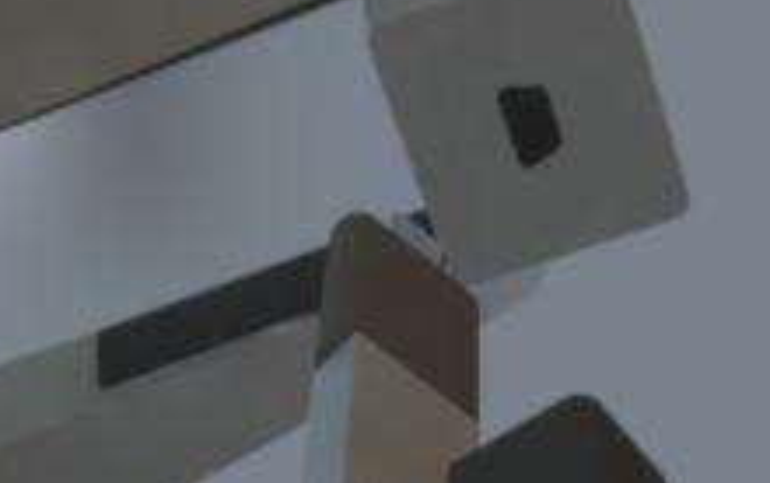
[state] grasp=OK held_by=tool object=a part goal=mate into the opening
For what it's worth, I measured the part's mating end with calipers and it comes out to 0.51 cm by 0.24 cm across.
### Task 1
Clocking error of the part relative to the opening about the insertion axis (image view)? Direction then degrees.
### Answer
CCW 30 deg

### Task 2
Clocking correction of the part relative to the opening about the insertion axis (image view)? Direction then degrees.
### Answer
CW 30 deg

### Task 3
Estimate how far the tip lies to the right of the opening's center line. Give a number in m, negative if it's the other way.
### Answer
-0.0093

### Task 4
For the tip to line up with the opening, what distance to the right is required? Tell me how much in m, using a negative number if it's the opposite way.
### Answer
0.0093

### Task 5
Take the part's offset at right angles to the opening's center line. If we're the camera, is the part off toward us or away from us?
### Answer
away from us

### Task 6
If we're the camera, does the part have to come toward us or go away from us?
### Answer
toward us

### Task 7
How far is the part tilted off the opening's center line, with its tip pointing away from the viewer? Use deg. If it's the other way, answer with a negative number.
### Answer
-4

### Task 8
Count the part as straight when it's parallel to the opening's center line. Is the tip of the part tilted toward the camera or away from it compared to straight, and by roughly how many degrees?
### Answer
Toward the camera, 4°

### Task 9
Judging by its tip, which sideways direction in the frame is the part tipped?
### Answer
Right
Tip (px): [407, 239]
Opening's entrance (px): [531, 123]
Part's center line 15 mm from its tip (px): [400, 357]
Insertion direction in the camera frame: [0.01, -0.49, 0.87]
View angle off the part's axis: 28 degrees
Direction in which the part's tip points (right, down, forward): [0.08, -0.57, 0.82]
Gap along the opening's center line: 0.0078 m
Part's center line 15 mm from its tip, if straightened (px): [419, 336]
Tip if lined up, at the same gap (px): [542, 165]
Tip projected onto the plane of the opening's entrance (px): [402, 195]
